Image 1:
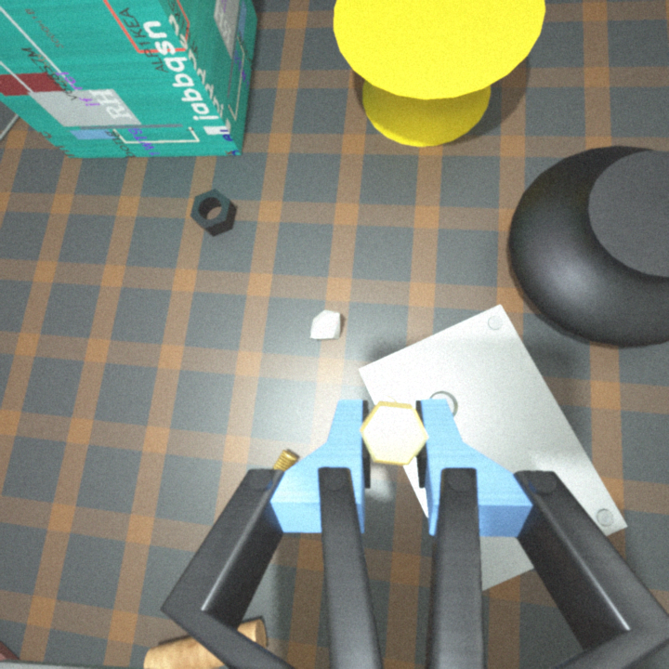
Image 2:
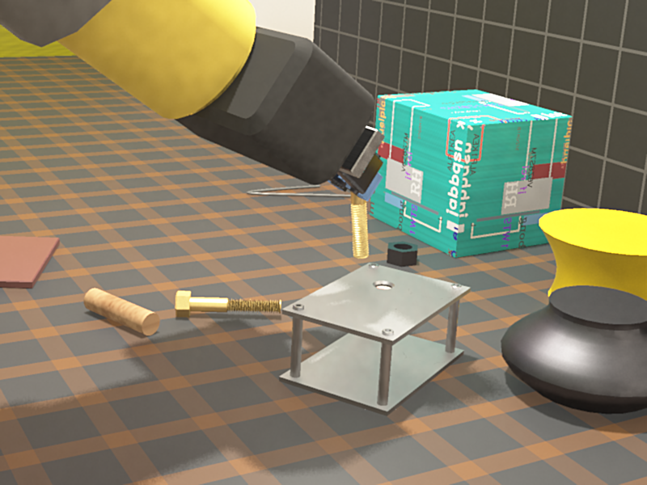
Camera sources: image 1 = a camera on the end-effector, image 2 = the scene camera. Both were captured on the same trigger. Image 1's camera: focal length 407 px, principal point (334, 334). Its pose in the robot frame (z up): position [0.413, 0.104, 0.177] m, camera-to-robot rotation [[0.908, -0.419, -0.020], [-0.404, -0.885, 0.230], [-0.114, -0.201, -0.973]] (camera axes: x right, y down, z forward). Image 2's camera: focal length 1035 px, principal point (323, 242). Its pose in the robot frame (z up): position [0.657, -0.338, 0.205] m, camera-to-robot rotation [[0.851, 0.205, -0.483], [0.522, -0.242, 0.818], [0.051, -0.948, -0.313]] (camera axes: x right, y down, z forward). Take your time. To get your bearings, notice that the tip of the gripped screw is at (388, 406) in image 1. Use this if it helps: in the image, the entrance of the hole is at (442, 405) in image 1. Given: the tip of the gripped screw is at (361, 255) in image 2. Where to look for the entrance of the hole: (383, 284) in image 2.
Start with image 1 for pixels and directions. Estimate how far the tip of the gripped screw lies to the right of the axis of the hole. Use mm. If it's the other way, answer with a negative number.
-20
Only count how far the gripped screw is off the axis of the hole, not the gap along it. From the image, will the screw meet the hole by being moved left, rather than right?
No
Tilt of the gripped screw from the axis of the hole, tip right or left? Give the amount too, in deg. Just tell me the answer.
0°
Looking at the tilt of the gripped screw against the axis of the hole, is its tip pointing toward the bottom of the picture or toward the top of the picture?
Up
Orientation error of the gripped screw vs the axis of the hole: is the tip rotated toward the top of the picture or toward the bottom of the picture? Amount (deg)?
Up, 7°
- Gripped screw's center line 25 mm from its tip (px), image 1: (390, 415)
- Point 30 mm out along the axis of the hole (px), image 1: (457, 402)
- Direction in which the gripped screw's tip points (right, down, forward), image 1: [0.11, 0.07, 0.99]
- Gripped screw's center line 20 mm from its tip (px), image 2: (359, 219)
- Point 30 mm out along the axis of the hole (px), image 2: (387, 228)
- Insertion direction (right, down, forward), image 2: [-0.05, 0.95, 0.31]
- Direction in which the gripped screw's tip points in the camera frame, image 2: [0.06, 0.92, 0.38]
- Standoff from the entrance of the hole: 9 mm
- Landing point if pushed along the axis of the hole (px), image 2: (359, 272)
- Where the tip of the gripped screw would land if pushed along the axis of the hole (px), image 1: (388, 407)
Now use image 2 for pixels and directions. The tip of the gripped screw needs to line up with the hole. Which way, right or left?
Right
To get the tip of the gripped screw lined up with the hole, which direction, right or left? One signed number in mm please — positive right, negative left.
13
